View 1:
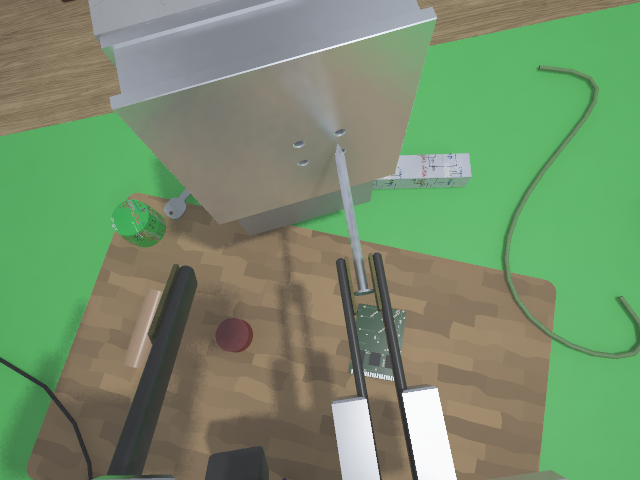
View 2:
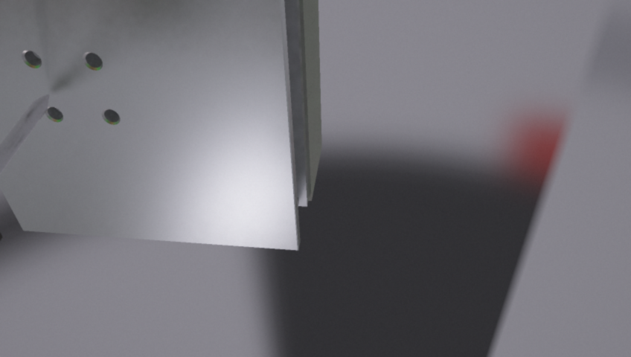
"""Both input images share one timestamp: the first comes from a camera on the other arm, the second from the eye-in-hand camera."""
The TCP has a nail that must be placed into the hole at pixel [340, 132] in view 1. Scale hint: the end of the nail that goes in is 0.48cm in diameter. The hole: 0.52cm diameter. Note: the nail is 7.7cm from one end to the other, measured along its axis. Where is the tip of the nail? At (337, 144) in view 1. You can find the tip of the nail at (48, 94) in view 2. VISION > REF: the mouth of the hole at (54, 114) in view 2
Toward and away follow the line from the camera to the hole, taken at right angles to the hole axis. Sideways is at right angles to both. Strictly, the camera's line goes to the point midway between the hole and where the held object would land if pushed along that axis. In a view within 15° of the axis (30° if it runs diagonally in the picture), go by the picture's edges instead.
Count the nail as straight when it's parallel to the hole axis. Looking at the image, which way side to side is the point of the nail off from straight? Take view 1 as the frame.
Right

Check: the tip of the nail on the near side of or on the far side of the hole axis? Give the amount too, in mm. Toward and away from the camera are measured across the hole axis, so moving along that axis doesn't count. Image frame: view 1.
8.1 mm to the far side

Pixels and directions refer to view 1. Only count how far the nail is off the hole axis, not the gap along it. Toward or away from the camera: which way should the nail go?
Toward the camera
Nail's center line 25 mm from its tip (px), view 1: (345, 189)
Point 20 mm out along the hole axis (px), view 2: (22, 148)
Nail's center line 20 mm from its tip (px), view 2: (22, 128)
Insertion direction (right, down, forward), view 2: [0.12, -0.63, 0.77]
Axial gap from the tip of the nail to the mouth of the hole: 1.2 mm
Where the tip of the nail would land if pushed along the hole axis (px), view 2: (50, 93)
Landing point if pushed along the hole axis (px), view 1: (337, 142)
